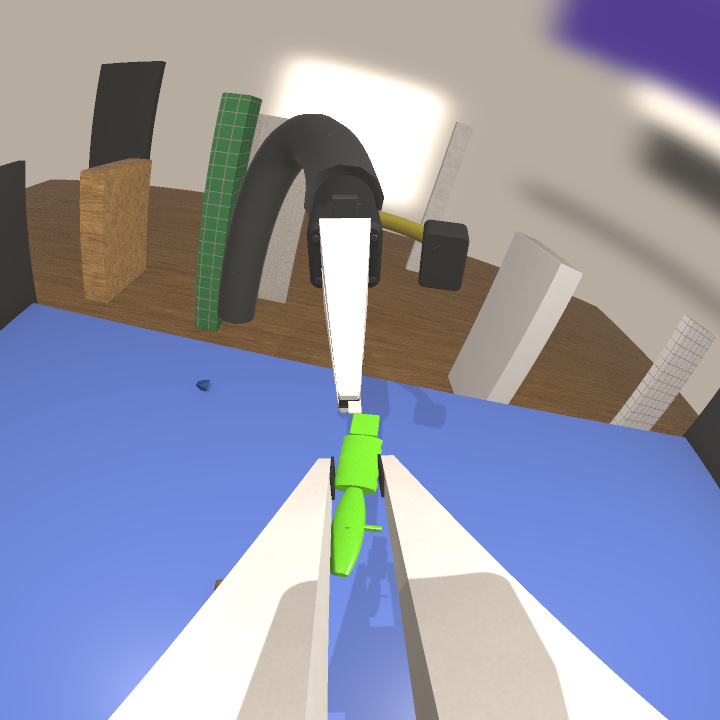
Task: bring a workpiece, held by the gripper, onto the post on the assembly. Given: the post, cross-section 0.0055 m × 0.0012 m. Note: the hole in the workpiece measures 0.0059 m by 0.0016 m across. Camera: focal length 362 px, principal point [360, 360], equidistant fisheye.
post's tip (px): [355, 413]
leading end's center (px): [366, 419]
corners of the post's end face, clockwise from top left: [348, 412], [361, 411], [361, 413], [348, 414]
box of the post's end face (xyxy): [348, 411, 361, 414]
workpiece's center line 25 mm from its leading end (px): [358, 465]
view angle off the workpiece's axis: 43°
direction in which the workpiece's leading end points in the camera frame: [0.12, -0.54, 0.83]
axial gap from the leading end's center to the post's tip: 5.4 mm
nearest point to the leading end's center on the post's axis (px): [355, 421]
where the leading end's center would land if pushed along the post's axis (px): [365, 410]
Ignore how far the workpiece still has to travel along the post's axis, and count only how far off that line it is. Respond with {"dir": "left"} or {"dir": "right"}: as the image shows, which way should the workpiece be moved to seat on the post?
{"dir": "left"}
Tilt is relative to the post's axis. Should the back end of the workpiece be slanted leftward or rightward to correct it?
It should be slanted rightward.
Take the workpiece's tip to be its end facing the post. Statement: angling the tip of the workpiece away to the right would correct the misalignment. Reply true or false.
false
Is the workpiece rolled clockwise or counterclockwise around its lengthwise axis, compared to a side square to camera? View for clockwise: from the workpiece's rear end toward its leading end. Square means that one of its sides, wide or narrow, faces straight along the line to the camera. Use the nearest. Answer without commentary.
counterclockwise
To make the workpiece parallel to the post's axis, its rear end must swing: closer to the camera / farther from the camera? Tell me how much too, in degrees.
1° farther
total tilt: 10°
